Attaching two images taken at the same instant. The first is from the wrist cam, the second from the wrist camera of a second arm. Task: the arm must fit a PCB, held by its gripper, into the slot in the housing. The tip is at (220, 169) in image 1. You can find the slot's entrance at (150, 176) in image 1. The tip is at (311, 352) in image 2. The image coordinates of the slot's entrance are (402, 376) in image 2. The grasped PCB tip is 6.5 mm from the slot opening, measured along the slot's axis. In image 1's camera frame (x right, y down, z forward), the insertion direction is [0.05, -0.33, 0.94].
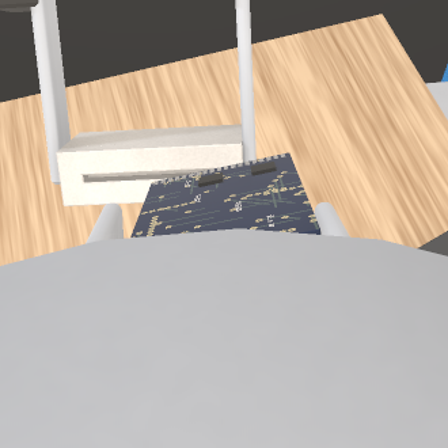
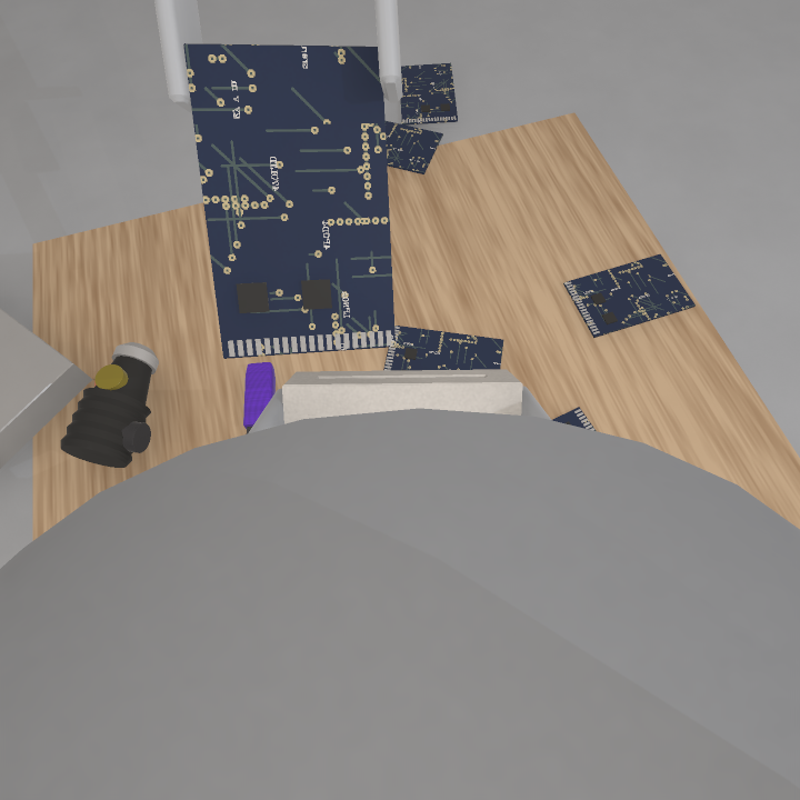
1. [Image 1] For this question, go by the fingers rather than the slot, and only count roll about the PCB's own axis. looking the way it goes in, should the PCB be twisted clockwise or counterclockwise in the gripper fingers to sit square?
clockwise
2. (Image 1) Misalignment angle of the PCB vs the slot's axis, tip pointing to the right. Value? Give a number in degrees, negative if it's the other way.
-2
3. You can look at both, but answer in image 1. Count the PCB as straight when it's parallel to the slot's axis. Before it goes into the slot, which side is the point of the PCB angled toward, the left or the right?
It's angled toward the left.
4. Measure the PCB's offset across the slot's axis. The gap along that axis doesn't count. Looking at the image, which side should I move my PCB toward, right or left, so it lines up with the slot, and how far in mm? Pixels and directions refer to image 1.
Left, 18.4 mm
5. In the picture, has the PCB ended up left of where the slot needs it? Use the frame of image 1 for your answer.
No
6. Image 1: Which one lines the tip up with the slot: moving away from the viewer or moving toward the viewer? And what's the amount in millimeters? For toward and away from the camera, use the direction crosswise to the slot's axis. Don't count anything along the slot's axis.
10.6 mm away
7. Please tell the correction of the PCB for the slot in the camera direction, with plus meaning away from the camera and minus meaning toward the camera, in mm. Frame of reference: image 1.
+10.6 mm
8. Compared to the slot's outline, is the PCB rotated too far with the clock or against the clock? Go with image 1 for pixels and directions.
against
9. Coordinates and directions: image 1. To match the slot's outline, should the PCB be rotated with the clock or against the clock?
with
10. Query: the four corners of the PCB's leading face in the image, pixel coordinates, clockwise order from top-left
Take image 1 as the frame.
(152, 181), (288, 152), (290, 157), (153, 187)
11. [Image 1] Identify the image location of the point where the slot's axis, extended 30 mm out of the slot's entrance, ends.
(133, 208)
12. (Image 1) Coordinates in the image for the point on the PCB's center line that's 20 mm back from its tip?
(220, 190)
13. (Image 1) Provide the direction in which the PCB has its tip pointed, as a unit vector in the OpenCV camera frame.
[0.01, -0.33, 0.95]
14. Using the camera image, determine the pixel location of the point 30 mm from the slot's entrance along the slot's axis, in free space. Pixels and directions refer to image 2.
(400, 247)
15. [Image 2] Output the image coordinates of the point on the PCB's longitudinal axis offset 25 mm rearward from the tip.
(302, 240)
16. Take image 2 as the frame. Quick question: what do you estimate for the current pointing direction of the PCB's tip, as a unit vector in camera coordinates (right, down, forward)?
[0.05, 0.97, 0.25]
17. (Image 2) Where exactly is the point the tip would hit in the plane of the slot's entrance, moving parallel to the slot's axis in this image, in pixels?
(313, 379)
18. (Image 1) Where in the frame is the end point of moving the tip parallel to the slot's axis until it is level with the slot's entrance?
(221, 164)
